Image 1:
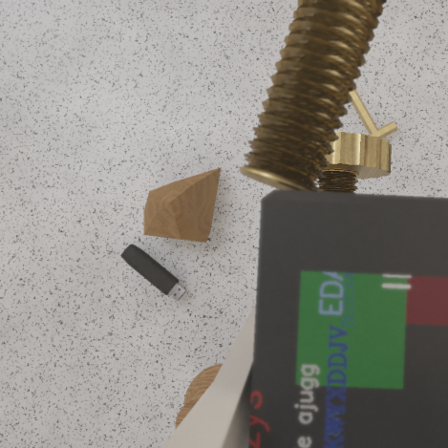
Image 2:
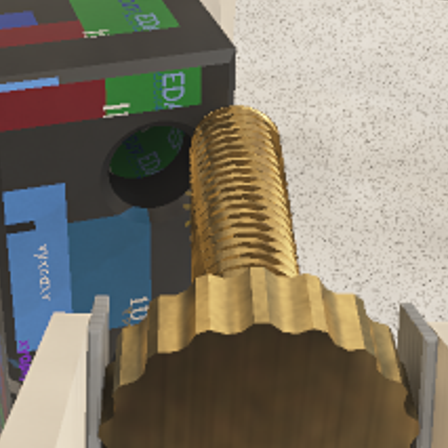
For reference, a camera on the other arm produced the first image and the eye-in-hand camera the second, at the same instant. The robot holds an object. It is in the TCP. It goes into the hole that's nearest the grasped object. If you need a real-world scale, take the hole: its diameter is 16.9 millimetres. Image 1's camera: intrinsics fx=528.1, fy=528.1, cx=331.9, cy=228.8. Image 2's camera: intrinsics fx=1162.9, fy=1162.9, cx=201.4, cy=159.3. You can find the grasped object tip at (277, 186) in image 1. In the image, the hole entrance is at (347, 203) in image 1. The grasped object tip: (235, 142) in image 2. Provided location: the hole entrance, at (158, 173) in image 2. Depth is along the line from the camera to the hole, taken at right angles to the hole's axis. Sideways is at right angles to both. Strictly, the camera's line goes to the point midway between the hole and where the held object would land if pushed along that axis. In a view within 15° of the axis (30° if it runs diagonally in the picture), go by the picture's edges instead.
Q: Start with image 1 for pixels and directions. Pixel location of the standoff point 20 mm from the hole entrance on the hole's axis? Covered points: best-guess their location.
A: (351, 103)
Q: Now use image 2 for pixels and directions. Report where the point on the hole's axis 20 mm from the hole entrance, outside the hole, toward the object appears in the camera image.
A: (191, 236)
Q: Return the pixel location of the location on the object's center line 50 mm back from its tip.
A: (249, 322)
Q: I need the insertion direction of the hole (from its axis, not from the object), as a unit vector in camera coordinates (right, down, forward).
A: [-0.30, -0.50, 0.82]
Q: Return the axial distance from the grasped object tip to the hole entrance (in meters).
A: 0.0022 m
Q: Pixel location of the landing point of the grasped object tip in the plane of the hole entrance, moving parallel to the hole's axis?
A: (231, 136)
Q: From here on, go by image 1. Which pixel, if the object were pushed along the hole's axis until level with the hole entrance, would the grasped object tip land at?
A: (277, 198)
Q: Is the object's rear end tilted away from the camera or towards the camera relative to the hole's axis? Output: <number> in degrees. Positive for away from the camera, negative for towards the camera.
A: -1.1
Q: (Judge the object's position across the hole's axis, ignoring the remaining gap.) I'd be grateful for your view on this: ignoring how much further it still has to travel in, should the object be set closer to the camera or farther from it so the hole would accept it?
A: farther
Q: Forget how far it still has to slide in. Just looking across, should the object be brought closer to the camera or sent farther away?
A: farther away
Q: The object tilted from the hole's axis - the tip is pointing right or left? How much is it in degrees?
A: Left, 16.5°
